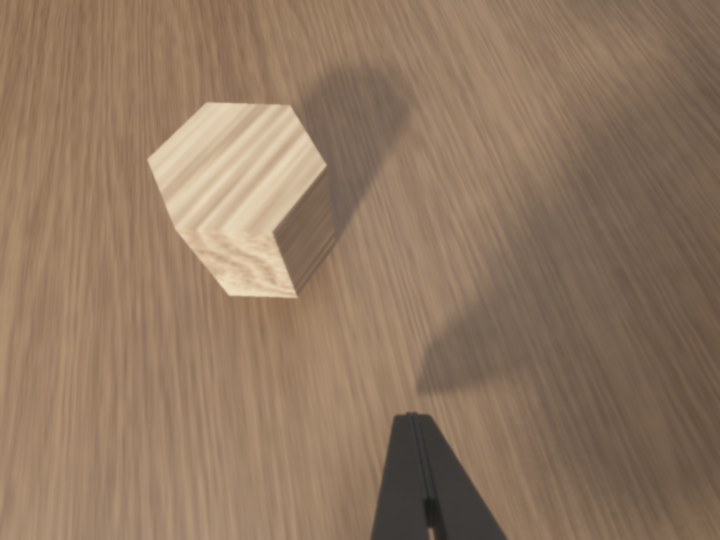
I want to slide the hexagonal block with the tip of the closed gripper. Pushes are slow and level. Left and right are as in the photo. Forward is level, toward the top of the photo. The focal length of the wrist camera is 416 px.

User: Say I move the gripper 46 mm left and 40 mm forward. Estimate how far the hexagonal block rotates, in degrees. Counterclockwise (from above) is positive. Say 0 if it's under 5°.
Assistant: -11
